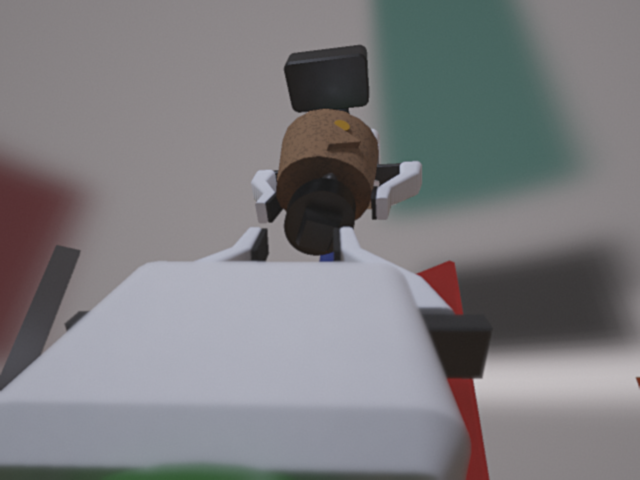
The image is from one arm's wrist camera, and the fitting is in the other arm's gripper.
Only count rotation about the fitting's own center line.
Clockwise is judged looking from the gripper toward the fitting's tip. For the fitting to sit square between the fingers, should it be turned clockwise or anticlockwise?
clockwise
